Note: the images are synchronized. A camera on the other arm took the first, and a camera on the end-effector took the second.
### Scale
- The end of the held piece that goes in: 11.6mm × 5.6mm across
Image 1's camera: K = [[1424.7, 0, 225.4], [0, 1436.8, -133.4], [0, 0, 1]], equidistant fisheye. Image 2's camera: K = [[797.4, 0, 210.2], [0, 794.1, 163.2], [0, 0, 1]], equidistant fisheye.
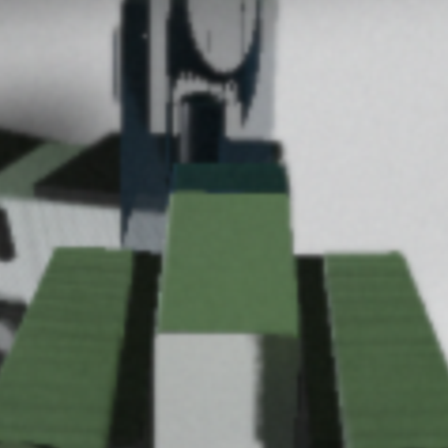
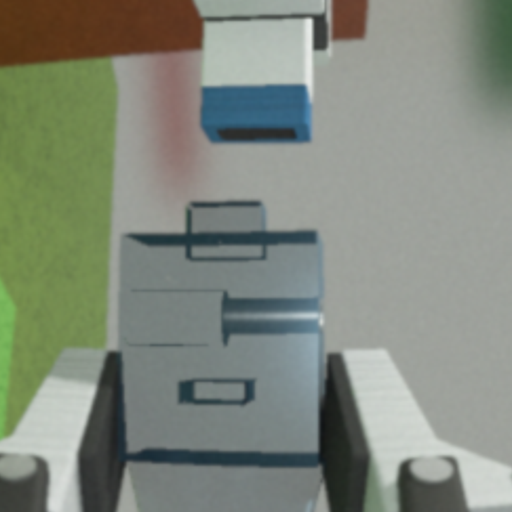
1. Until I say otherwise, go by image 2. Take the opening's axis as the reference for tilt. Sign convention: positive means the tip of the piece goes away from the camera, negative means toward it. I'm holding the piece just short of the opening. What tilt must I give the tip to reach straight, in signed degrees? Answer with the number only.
2
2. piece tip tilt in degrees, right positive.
-2
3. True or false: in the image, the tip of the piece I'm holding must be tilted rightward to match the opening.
True
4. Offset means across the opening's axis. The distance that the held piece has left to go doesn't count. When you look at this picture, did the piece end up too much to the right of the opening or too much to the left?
left
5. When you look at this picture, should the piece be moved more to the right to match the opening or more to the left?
right
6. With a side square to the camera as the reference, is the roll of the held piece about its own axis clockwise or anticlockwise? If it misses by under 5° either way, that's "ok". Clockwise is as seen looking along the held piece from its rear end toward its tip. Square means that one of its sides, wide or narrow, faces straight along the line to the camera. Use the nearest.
anticlockwise
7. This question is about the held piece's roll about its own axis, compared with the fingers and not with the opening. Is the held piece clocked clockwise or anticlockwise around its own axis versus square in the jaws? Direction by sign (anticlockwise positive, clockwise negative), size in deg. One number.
+10
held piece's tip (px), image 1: x=192, y=155
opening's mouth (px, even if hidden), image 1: x=229, y=244
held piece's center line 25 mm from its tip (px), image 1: x=207, y=76
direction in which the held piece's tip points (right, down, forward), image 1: [-0.05, 0.18, -0.98]
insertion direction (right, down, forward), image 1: [-0.01, 0.20, -0.98]
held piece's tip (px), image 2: x=226, y=204
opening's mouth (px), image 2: x=257, y=134
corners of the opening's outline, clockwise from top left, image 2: x=214, y=128, x=294, y=127, x=297, y=139, x=221, y=140
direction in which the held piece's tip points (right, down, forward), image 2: [0.01, -0.97, 0.22]
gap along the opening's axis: 12.2 mm
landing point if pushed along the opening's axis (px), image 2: x=229, y=127
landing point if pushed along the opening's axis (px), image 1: x=188, y=206
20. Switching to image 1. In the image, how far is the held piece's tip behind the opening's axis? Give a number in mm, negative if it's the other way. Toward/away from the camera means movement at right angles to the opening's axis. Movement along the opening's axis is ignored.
-3.7
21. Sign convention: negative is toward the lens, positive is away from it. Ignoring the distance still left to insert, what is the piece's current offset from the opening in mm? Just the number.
-3.7
